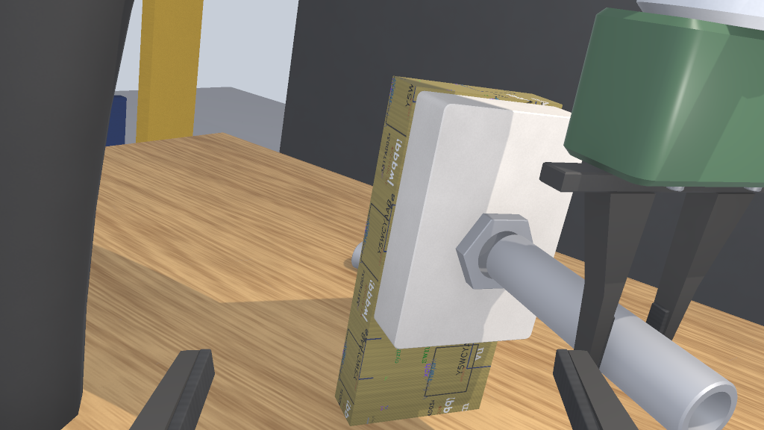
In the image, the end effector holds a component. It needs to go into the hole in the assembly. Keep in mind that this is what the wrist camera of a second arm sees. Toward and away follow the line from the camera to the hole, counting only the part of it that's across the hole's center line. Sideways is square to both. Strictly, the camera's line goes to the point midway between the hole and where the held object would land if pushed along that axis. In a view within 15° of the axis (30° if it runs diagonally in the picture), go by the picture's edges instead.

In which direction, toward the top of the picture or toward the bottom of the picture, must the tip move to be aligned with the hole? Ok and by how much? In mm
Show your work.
Tip at (509, 258), hole at (501, 255)
Gap along the axis ≈ 4.0 mm
Pushed straight in, it lands at (504, 254)
Its miss has a component of 2.4 px toward the top of the picture
Scale that way ≈ 2.17 px/mm
Offset = 2.4 / 2.17 = 1.1 mm
Answer: 1.1 mm down
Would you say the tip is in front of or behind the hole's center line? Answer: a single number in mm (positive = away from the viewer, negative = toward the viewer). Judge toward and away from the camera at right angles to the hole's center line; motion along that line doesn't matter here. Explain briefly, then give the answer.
Tip at (509, 258), hole at (501, 255)
Gap along the axis ≈ 4.0 mm
Pushed straight in, it lands at (504, 254)
Its miss has a component of 1.9 px away from the viewer
Scale that way ≈ 1.61 px/mm
Offset = 1.9 / 1.61 = 1.2 mm
Answer: 1.2
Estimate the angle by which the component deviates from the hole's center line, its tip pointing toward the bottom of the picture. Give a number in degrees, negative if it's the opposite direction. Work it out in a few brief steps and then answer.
Tip at (509, 258)
50 mm back along its center line: (580, 314)
If it were straight, that would be at (580, 314)
The difference has a component of 0.0 px toward the top of the picture
At about 2.58 px/mm, that's 0.0 / 2.58 = 0.0 mm
Its back end leans asin(0.0 / 50) = 0° that way
Answer: 0
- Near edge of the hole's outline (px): (485, 242)
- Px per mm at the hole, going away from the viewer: 1.6
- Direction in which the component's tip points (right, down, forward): [-0.39, -0.37, 0.85]
